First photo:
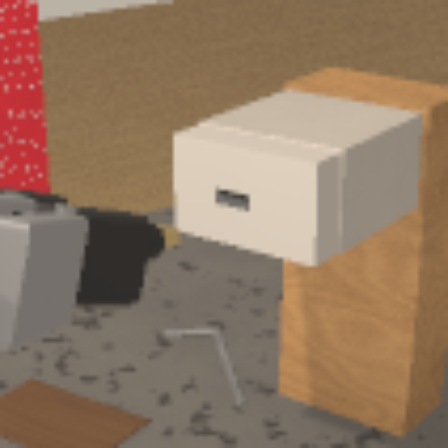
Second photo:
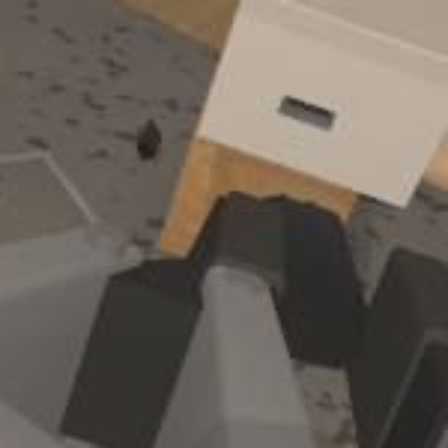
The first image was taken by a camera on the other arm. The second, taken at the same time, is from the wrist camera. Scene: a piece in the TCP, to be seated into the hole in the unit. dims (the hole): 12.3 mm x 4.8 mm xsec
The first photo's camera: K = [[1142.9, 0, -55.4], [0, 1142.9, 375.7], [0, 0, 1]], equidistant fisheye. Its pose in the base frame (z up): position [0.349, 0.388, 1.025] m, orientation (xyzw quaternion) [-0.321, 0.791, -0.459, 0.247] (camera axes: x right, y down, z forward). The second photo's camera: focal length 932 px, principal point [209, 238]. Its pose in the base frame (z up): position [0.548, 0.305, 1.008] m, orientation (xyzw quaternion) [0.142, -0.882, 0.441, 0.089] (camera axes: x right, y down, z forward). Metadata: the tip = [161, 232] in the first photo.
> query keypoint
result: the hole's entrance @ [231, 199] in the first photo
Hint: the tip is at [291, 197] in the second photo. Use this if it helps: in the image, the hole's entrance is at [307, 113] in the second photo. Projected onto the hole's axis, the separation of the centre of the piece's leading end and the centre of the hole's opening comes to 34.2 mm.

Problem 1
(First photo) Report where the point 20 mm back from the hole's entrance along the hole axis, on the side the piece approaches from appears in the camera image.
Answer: [191, 218]
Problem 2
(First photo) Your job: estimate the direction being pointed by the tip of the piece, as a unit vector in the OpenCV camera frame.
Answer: [0.66, -0.23, 0.72]
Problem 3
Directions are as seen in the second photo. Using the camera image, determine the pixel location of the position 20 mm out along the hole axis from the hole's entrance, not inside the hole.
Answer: [298, 159]
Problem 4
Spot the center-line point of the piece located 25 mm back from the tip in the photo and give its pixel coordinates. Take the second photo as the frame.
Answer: [302, 259]
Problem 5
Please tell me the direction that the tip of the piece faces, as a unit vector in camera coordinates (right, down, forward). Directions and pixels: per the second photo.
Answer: [0.00, -0.45, 0.89]
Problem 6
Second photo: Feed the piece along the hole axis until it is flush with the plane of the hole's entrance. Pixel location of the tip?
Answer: [306, 113]
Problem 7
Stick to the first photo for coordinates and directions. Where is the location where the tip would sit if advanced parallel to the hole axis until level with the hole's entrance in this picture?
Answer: [231, 199]
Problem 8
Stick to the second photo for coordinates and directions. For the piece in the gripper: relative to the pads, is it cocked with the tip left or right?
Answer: Left
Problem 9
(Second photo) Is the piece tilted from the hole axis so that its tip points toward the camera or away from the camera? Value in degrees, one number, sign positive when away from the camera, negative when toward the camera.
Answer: 10
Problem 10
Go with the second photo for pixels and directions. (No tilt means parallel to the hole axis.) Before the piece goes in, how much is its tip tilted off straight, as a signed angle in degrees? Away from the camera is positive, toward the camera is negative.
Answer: +10°
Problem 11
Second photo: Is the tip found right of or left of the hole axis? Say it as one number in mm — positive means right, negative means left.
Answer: 0.0
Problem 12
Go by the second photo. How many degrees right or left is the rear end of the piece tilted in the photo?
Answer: 9° right.
